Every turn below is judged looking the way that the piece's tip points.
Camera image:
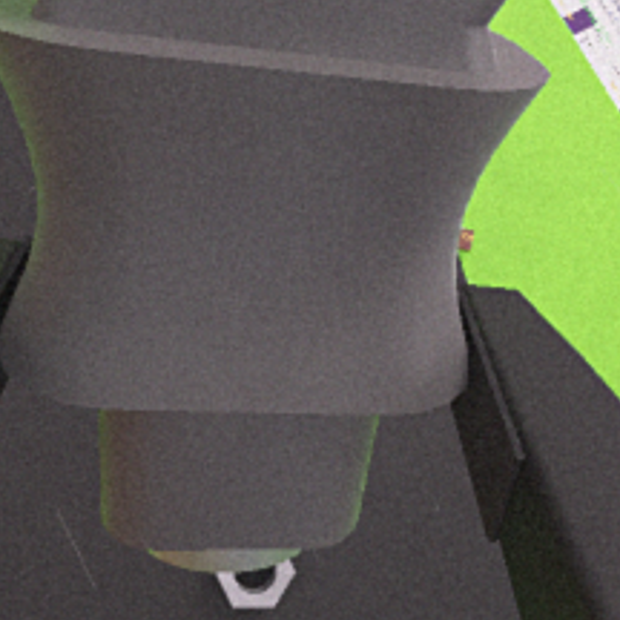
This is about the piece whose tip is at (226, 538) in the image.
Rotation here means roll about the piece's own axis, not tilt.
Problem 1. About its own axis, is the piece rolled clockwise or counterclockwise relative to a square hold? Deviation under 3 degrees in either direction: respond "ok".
Counterclockwise
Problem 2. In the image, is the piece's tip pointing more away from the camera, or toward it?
Away
